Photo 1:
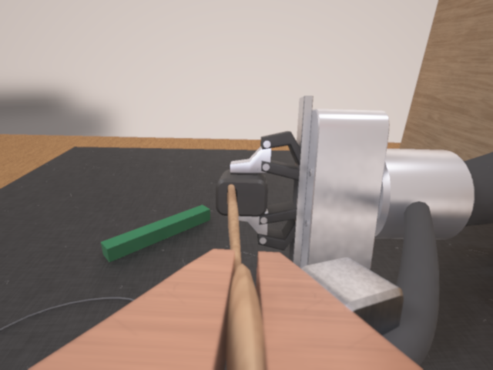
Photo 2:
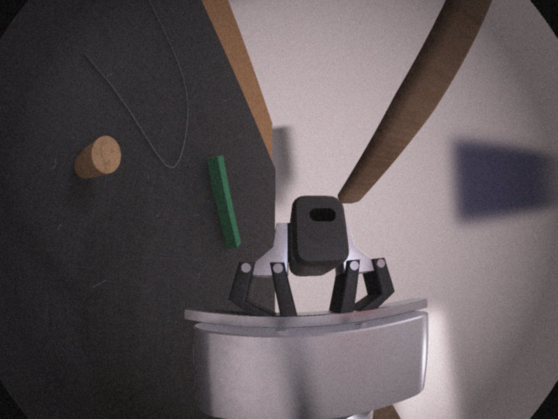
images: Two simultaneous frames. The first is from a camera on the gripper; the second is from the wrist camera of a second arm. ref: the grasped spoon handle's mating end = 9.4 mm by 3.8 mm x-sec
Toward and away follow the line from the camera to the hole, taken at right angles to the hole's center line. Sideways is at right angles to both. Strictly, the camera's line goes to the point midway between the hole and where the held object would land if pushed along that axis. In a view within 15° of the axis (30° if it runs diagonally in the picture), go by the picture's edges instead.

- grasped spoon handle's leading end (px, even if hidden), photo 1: (231, 190)
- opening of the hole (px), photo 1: (232, 196)
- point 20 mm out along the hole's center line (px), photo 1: (229, 205)
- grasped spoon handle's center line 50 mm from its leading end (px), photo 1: (233, 220)
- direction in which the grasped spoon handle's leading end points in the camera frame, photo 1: [-0.07, -0.22, 0.97]
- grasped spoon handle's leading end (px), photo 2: (346, 200)
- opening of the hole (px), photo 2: (322, 214)
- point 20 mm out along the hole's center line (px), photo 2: (333, 191)
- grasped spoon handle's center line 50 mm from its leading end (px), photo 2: (414, 103)
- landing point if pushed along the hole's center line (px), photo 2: (337, 215)
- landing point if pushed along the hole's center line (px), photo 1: (232, 185)

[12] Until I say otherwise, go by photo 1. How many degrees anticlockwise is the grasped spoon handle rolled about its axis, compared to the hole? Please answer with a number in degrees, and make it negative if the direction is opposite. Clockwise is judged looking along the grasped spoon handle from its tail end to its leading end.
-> -1

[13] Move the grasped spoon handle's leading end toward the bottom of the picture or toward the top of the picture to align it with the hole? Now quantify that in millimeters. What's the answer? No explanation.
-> down, 6.8 mm

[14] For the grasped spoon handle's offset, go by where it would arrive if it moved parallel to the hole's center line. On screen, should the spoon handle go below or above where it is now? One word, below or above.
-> below

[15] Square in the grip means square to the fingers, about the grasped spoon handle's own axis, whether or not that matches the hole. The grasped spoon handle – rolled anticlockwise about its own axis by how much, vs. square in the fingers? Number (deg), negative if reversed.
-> 0

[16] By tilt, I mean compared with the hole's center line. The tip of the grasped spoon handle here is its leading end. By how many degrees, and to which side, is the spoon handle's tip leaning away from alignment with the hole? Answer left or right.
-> 5 degrees, left

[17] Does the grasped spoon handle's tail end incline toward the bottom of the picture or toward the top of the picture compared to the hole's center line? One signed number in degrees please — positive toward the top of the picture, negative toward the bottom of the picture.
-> 0

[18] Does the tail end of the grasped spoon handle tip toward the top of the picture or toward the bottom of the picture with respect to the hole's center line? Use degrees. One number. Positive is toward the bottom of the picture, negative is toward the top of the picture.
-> 0

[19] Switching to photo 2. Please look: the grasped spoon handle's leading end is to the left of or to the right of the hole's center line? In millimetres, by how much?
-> right, 5.9 mm
